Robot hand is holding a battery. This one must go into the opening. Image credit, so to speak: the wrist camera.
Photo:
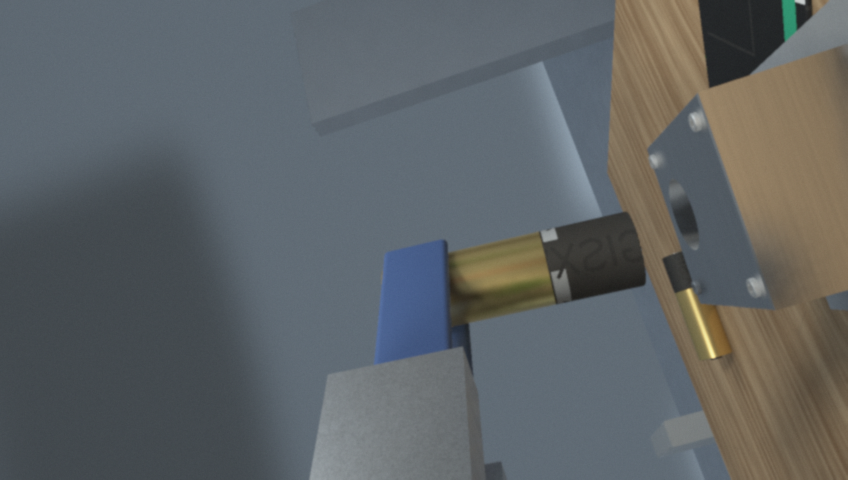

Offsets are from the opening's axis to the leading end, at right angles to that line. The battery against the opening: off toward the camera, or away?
toward the camera

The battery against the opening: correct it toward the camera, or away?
away

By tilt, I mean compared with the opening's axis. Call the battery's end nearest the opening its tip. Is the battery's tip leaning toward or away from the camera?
It's leaning toward the camera.

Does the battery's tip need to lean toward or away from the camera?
It needs to lean away from the camera.

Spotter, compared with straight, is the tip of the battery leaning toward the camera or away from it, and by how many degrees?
Toward the camera, 2°

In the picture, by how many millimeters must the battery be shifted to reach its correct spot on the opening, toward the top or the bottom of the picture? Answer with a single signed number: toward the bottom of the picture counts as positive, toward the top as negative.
-5.1 mm

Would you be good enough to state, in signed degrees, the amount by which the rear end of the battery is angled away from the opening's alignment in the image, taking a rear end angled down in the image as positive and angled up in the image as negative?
-4°

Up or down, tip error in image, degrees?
Down 4°

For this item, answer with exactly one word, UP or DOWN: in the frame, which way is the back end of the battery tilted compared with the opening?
UP
